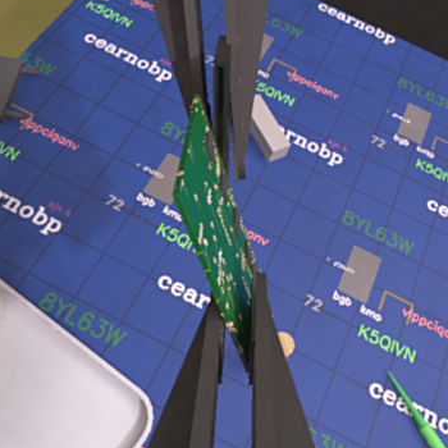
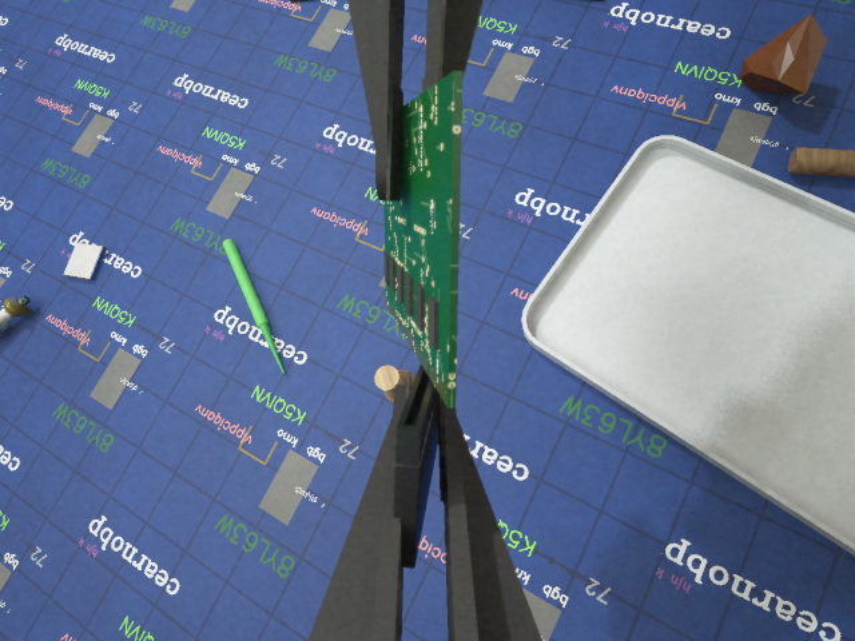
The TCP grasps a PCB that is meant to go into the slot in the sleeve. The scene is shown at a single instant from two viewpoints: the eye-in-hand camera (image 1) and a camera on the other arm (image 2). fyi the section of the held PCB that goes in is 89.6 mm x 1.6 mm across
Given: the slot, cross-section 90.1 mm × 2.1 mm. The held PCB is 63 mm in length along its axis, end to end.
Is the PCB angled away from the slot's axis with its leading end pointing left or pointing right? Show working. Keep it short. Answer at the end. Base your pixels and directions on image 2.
Leading end at (410, 342)
50 mm back along its center line: (410, 157)
If it were straight, that would be at (417, 158)
The difference has a component of 7.2 px left
At about 3.85 px/mm, that's 7.2 / 3.85 = 1.9 mm
Its back end leans asin(1.9 / 50) = 2° that way, so its leading end points right
Final answer: Right

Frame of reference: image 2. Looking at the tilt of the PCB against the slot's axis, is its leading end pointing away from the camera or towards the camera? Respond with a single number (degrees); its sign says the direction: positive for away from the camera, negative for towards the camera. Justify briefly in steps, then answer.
If it were straight, the PCB would be seen about 75° from end-on
It's seen about 72° from end-on
Its back end leans 75 - 72 = 3° towards the camera, so its leading end points away from the camera
Final answer: +3

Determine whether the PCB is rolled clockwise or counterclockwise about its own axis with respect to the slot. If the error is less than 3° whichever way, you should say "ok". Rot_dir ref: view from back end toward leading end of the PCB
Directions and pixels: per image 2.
Counterclockwise

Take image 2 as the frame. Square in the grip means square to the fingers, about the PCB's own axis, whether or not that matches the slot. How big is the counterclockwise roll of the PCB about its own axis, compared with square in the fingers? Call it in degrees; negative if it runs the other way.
+18

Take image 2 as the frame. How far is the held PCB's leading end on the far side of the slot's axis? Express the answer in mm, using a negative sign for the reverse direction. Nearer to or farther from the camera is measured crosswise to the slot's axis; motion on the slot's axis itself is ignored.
+7.1

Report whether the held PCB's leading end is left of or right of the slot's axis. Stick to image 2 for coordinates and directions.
Left
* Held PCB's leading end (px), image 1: (237, 211)
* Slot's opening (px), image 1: (219, 192)
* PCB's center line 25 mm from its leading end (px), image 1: (237, 253)
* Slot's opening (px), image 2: (431, 358)
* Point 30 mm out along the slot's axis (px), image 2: (436, 247)
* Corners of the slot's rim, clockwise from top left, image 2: (440, 323), (446, 324), (416, 422), (405, 421)
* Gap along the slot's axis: 2.3 mm
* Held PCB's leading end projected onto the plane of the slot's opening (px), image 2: (410, 350)
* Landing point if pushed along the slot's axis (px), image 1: (237, 207)

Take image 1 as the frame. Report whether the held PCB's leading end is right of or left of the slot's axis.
Right

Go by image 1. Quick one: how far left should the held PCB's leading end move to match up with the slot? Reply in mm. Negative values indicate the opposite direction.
+6.9

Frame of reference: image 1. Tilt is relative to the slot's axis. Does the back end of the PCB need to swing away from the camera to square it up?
Yes
